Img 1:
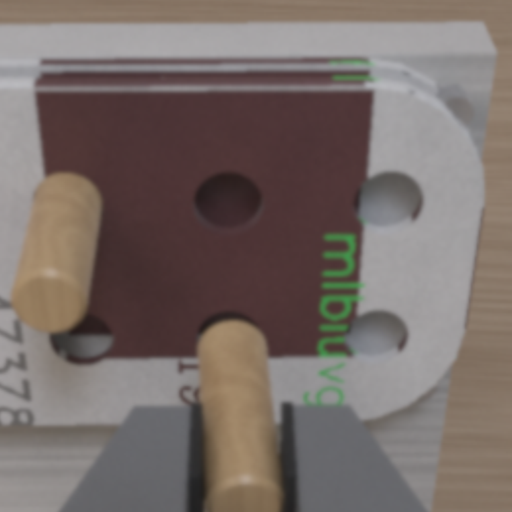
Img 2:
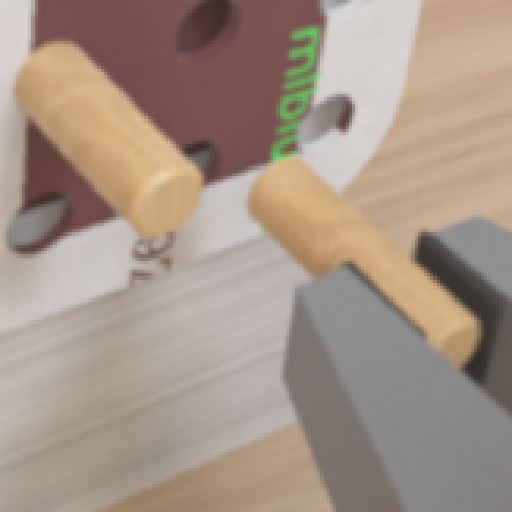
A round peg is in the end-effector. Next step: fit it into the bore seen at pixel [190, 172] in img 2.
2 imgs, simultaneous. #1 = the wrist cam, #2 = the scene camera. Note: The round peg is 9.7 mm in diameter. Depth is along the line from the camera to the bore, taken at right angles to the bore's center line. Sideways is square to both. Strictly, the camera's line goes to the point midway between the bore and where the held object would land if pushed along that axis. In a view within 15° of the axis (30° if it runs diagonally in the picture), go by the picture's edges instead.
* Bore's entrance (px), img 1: (228, 338)
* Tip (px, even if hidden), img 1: (231, 346)
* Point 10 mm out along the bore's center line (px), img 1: (229, 375)
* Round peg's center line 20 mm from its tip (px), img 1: (239, 438)
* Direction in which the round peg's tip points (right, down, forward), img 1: [-0.05, -0.69, 0.73]
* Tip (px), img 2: (273, 185)
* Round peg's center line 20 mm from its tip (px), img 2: (377, 284)
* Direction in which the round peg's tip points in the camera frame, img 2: [-0.59, -0.56, 0.58]
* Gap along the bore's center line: 16.6 mm
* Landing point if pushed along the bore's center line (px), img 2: (199, 113)
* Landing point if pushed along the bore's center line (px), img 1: (230, 284)

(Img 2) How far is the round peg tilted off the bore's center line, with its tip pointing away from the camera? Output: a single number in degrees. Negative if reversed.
-3

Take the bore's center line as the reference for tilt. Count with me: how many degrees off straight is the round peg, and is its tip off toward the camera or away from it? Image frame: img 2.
3 degrees, toward the camera.

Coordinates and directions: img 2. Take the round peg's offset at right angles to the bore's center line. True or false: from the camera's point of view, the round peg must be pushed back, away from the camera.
True

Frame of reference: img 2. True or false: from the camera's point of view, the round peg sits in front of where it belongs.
True

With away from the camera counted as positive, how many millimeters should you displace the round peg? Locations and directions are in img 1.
9.8 mm
